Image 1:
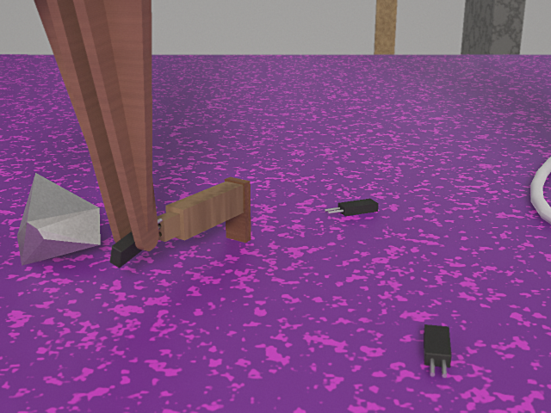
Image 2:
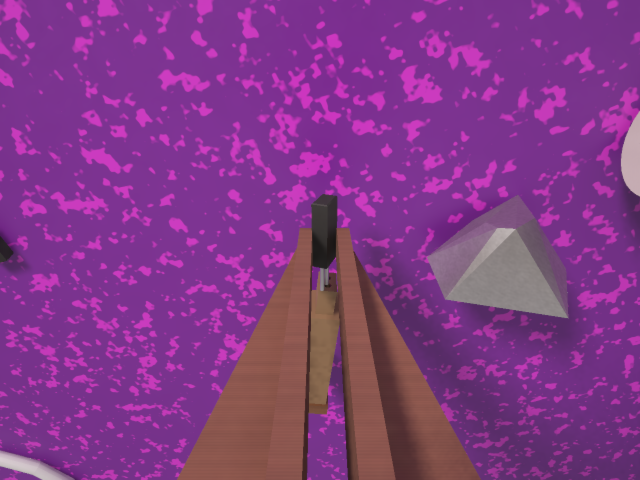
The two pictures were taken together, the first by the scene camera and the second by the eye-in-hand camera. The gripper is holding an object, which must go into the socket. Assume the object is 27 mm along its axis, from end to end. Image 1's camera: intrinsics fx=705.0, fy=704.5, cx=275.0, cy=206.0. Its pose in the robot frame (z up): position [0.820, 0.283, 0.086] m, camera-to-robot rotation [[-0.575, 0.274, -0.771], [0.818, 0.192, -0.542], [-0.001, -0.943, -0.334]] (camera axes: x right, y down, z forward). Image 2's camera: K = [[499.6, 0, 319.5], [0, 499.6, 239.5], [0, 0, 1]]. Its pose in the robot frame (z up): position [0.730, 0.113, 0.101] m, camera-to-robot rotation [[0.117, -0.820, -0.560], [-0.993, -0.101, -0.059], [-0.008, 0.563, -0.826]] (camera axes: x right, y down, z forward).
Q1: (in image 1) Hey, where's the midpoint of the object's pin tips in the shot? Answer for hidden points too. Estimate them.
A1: (160, 223)
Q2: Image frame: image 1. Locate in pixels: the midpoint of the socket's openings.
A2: (159, 229)
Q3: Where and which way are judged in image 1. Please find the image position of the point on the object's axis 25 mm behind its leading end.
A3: (118, 254)
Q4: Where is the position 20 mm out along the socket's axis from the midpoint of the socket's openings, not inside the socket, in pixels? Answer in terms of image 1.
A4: (121, 246)
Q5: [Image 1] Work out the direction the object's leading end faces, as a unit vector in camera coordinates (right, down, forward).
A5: [0.47, -0.43, 0.77]
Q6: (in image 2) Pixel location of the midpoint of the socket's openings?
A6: (327, 281)
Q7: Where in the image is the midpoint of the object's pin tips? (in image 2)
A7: (324, 286)
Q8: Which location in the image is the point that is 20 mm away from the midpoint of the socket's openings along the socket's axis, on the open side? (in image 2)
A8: (335, 224)
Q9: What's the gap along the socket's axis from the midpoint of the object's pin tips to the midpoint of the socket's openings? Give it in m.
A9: 0.0005 m
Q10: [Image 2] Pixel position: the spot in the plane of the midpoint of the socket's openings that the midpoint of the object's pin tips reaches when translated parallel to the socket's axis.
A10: (324, 287)
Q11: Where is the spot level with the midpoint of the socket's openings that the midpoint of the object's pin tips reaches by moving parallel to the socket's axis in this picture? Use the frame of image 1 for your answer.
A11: (160, 222)
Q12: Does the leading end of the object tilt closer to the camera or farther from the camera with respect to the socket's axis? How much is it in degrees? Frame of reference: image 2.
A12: Closer, 8.2°
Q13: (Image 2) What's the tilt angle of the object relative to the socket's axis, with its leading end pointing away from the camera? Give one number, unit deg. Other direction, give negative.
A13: -8.2
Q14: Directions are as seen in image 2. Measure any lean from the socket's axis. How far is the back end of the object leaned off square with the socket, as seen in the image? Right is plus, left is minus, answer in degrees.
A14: -6.7°
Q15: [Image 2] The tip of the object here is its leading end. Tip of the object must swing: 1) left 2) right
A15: 1
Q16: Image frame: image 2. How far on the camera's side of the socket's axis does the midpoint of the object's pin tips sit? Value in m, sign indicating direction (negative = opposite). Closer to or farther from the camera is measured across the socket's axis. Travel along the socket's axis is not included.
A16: 0.0031
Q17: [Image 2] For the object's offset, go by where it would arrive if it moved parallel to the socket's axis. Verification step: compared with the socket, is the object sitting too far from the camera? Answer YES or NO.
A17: NO
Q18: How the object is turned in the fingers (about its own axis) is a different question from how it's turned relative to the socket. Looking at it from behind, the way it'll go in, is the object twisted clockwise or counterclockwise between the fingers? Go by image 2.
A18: clockwise
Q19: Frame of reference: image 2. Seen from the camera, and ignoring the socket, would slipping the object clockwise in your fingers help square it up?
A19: No
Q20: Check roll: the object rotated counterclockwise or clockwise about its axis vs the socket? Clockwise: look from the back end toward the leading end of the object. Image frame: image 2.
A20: Clockwise
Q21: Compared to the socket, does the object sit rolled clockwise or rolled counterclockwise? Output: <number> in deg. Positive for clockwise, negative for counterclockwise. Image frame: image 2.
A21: 21.0
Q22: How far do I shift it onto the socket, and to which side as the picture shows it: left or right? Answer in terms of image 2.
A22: 0.7 mm to the right
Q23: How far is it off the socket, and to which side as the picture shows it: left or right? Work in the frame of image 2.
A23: 0.7 mm to the left
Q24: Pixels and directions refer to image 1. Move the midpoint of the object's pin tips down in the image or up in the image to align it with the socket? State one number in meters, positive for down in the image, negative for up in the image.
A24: 0.0022
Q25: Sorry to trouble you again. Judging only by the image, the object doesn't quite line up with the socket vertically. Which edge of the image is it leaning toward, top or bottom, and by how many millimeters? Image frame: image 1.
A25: Top, 2.2 mm
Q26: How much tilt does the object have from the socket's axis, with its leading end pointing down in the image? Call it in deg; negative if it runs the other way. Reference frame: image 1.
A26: -10.5
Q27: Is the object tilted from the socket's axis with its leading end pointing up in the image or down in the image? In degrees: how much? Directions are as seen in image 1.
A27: Up, 10.5°
